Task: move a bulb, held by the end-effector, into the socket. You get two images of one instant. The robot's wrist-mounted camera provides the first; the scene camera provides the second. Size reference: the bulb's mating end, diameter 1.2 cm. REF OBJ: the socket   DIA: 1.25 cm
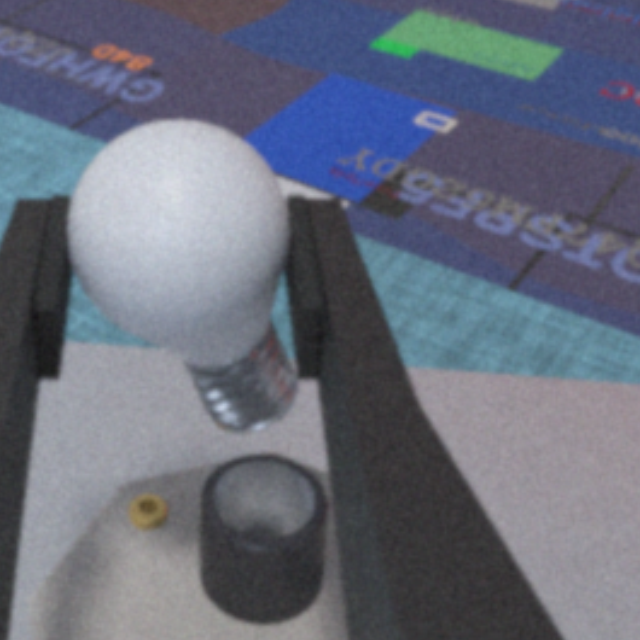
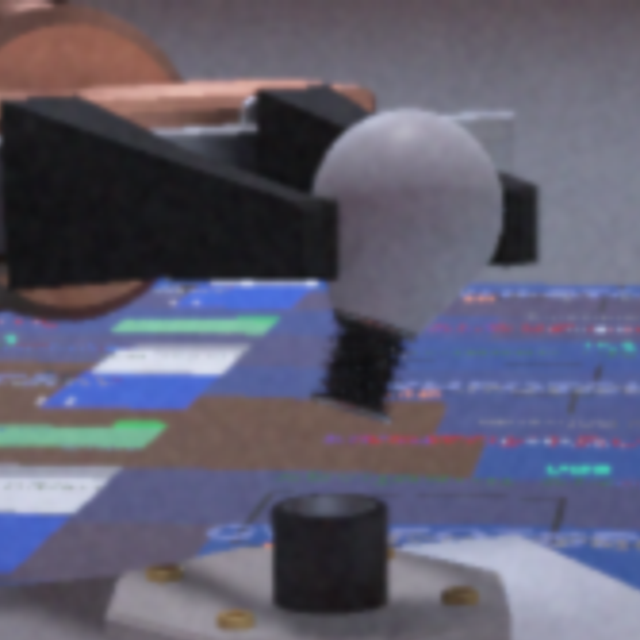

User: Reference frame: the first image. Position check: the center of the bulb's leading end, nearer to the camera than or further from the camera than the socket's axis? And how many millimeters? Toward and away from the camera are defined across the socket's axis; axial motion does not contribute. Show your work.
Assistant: The first image: leading end at (253, 399), socket at (264, 498)
The second image: leading end at (350, 412), socket at (329, 505)
Let g be the gap along the axis, d the offset away from the first image's camera, and s the offset to the right in the first image
s ≈ -1.7 mm
In the first image it looks 11.3 mm out along the axis: 0.7 g + 0.72 d + 0.01 s = 11.3
In the second image it looks 12.1 mm out along the axis: 0.98 g - 0.19 d - 0.08 s = 12.1
Solving: g = 12.8 mm, d = 3.2 mm
Final answer: 3.2 mm further
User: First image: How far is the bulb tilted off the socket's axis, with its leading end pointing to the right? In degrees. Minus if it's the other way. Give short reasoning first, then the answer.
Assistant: Leading end at (253, 399)
30 mm back along its center line: (169, 209)
If it were straight, that would be at (261, 191)
The difference has a component of 91.2 px to the left
At about 8.96 px/mm, that's 91.2 / 8.96 = 10.2 mm
Its rear end leans asin(10.2 / 30) = 20° that way, so its leading end points to the right
Final answer: +20
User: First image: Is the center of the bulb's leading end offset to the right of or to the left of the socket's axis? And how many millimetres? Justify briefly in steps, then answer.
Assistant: Leading end at (253, 399), socket at (264, 498)
Gap along the axis ≈ 12.8 mm
Pushed straight in, it lands at (251, 477)
Its miss has a component of 13.5 px to the left
Scale that way ≈ 7.99 px/mm
Offset = 13.5 / 7.99 = 1.7 mm
Final answer: 1.7 mm left
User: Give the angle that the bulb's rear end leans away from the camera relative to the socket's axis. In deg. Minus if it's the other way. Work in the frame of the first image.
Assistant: -3
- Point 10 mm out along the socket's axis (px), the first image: (266, 437)
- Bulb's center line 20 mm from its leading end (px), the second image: (392, 262)
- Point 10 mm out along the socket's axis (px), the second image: (328, 430)
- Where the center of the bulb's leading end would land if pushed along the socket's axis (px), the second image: (351, 508)
